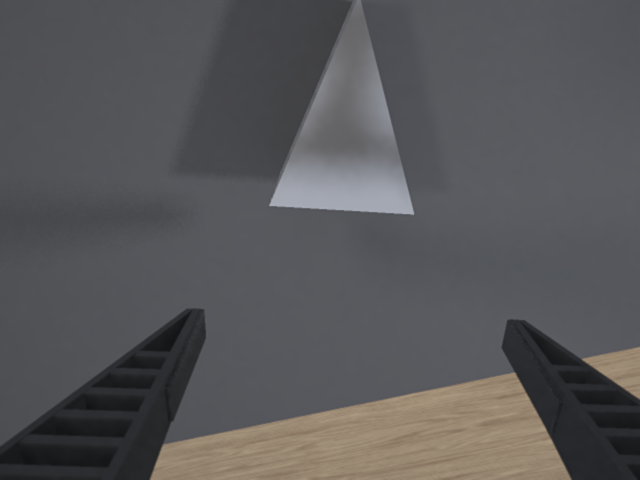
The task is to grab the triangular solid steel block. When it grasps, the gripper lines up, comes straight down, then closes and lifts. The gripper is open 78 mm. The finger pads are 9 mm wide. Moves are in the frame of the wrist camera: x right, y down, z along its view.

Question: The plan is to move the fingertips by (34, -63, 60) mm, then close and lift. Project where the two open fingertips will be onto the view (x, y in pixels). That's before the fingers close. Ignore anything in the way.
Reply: (331, 131) and (534, 138)

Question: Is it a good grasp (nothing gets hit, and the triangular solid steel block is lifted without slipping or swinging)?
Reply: No.
